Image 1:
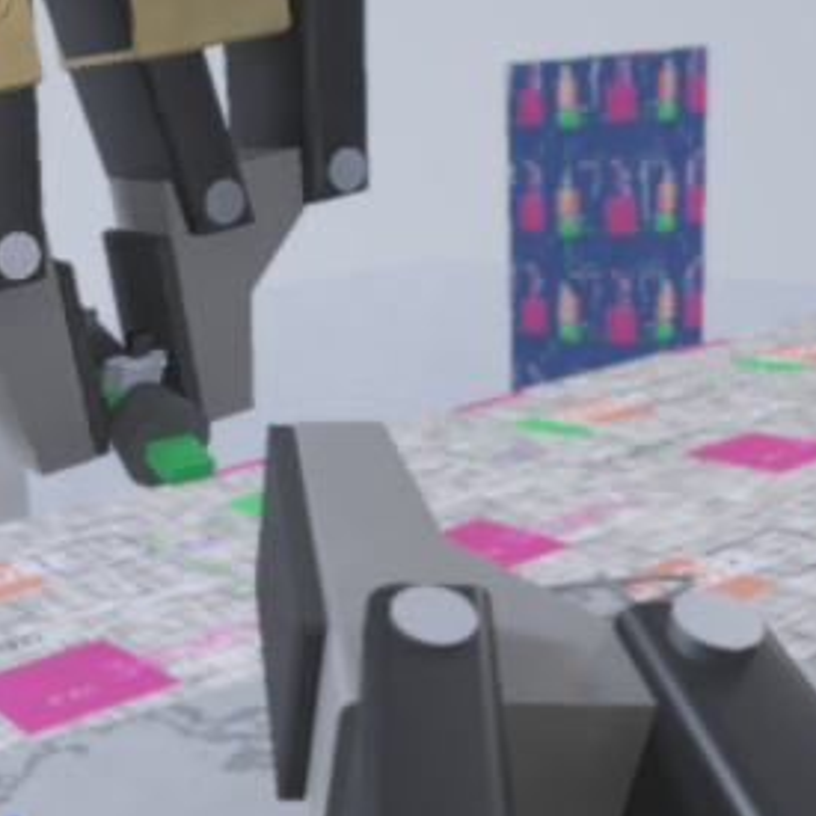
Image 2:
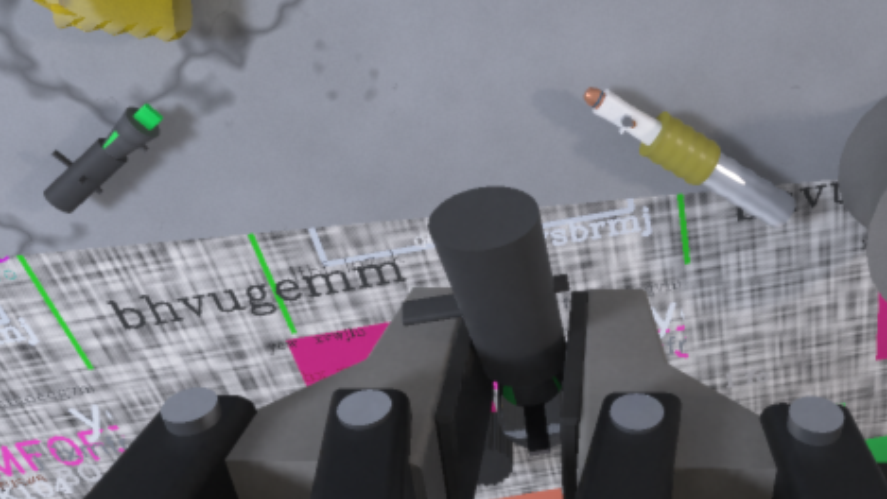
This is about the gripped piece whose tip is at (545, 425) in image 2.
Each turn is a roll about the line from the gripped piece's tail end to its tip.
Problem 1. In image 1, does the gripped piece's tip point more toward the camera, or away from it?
Toward

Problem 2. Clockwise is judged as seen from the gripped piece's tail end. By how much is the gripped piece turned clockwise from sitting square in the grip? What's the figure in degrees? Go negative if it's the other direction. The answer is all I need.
-10

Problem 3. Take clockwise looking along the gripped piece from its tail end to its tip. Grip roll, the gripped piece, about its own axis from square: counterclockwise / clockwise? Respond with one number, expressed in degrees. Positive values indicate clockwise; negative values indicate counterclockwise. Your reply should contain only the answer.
-10
